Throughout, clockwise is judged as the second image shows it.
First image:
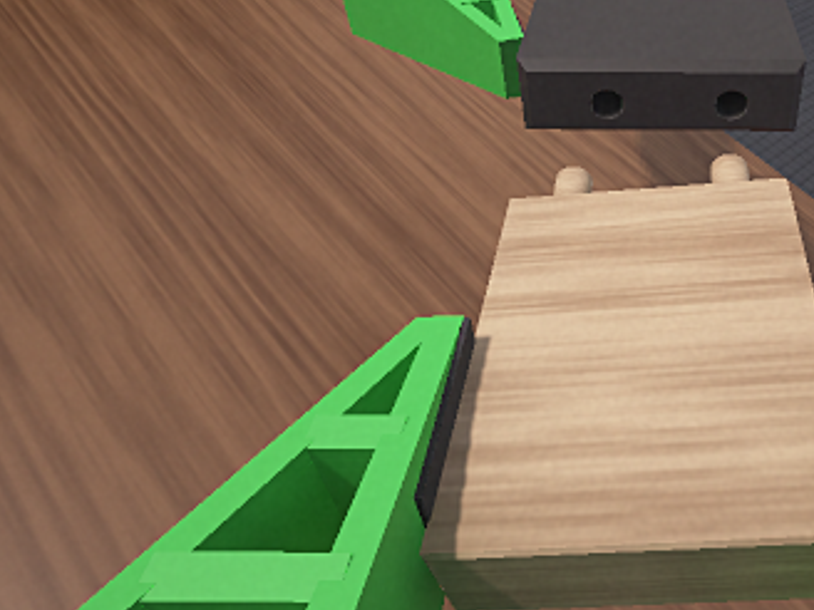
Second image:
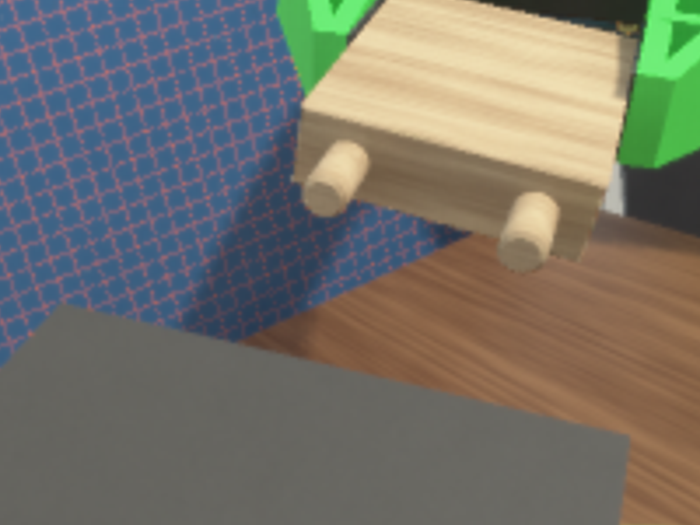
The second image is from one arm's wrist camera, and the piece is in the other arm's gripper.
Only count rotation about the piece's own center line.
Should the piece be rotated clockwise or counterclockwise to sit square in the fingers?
Counterclockwise
